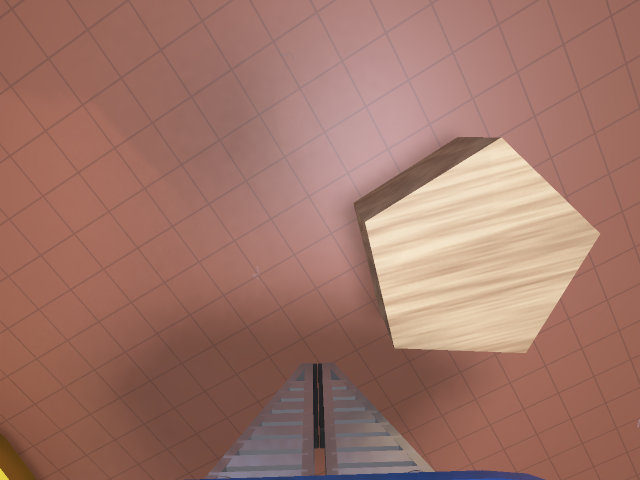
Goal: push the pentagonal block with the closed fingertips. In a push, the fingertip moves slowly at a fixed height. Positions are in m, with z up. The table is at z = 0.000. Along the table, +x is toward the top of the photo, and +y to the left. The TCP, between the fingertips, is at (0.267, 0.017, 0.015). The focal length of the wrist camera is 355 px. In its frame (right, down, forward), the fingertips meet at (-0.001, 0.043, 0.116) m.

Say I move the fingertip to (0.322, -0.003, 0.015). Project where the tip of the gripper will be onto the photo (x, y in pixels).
(387, 204)

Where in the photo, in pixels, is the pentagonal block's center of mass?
(457, 249)

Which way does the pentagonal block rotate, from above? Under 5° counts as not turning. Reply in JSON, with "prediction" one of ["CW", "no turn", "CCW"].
{"prediction": "CW"}

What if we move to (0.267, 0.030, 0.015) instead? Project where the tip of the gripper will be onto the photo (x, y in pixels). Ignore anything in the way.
(277, 372)

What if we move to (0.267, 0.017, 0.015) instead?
(317, 372)
